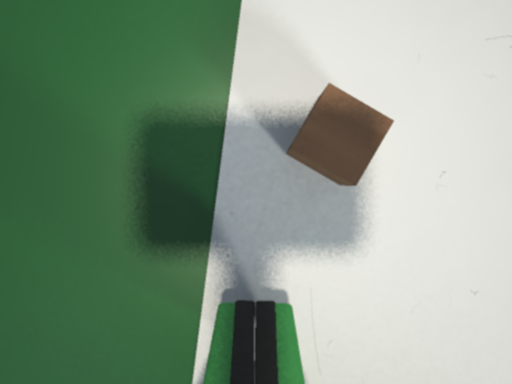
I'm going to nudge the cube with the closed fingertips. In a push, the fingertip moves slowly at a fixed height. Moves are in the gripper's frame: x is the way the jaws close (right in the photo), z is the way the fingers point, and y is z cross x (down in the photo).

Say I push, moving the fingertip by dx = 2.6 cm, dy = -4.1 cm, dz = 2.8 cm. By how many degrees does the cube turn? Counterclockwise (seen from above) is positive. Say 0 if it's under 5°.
33

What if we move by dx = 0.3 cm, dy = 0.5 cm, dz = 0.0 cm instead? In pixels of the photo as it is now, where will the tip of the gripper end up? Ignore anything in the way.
(263, 337)
